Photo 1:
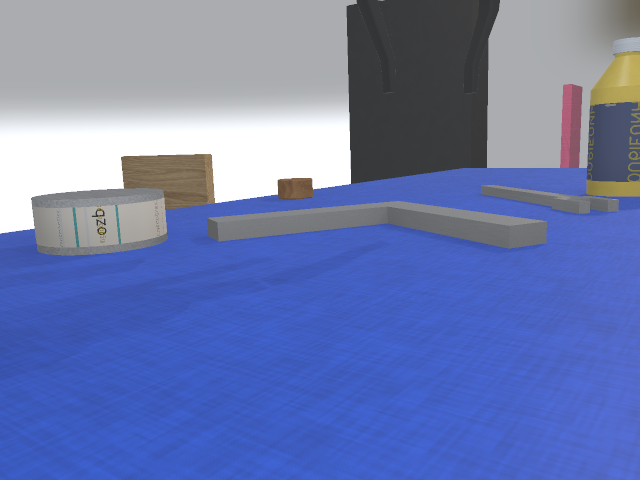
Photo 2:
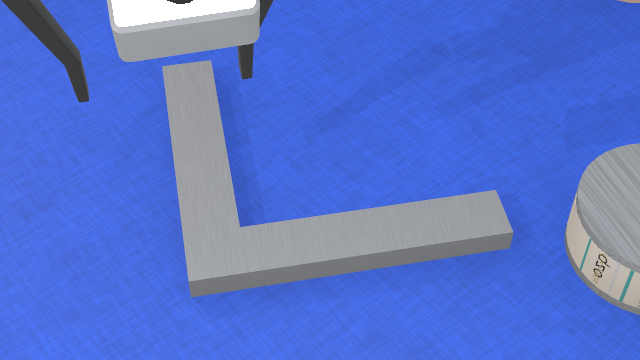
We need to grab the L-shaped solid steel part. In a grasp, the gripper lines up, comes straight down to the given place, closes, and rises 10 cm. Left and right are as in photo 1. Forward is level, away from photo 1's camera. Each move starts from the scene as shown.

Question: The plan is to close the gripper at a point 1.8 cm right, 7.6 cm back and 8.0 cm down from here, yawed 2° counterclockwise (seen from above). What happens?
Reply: The fingers miss it, and close on air.

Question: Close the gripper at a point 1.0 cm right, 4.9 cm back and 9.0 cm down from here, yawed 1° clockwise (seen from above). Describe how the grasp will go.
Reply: It swings in the fingers, since they grip too far from its center of mass.

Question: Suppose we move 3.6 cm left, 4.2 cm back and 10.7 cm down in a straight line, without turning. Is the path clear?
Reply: No.

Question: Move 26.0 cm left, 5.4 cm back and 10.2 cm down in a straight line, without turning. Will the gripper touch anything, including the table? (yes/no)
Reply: yes
